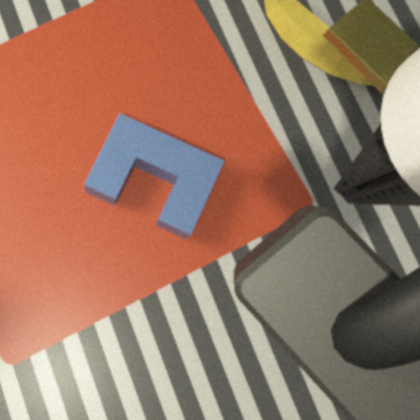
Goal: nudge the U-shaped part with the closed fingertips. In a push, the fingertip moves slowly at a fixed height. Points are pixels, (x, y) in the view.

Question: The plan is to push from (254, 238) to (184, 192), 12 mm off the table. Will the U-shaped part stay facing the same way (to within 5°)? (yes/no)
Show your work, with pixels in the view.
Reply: In the view, it goes mostly left.
The center of mass is at (154, 172).
The push's line passes through the center of mass.
Pushing left, through the center of mass, slides it with almost no turn.
Answer: yes
